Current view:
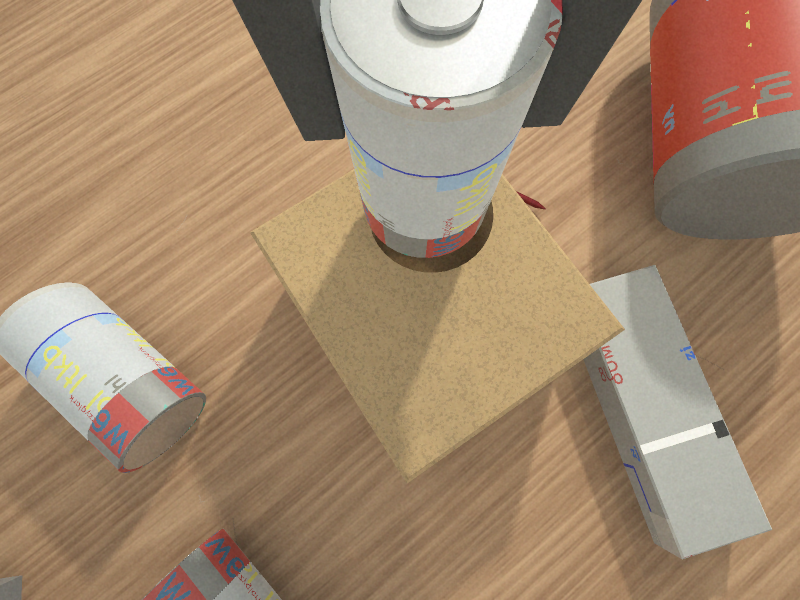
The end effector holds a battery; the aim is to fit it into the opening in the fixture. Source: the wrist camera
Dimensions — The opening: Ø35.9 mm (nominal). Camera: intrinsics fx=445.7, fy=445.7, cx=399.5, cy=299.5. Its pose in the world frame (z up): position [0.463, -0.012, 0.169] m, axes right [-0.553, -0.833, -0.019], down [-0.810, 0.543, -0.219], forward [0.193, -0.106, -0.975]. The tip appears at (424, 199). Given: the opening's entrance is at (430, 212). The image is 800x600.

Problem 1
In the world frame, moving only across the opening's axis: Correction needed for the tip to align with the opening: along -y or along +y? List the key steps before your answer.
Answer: Move right ≈ 2.0 mm, along [-0.64, -0.77, 0.00]
Move farther from the camera ≈ 0.3 mm, along [0.77, -0.64, 0.00]
y: 2.0 × -0.77 + 0.3 × -0.64 = -1.7 mm
Final answer: -y

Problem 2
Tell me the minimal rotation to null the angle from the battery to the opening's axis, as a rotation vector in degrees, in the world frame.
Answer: [0, 0, 0]

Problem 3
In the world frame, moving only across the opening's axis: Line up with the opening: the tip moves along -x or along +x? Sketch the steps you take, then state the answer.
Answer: Move right ≈ 2.0 mm, along [-0.64, -0.77, 0.00]
Move farther from the camera ≈ 0.3 mm, along [0.77, -0.64, 0.00]
x: 2.0 × -0.64 + 0.3 × 0.77 = -1.0 mm
Final answer: -x

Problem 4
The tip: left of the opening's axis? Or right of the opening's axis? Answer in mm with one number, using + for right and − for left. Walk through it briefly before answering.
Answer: Tip at (424, 199), opening at (430, 212)
Gap along the axis ≈ 8.7 mm
Pushed straight in, it lands at (423, 212)
Its miss has a component of 7.0 px left
Scale that way ≈ 3.49 px/mm
Offset = 7.0 / 3.49 = 2.0 mm
Final answer: -2.0

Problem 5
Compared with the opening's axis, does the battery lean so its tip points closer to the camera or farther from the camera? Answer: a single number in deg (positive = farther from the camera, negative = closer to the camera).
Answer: 0

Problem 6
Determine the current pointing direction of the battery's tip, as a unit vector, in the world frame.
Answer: [0.00, 0.00, -1.00]

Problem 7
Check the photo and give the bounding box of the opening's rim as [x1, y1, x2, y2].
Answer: [368, 156, 493, 272]

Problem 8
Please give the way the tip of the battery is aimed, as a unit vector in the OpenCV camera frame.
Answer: [0.02, 0.22, 0.98]

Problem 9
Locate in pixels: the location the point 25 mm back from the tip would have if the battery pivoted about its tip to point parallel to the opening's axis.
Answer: (428, 148)

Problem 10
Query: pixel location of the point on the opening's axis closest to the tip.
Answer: (432, 199)
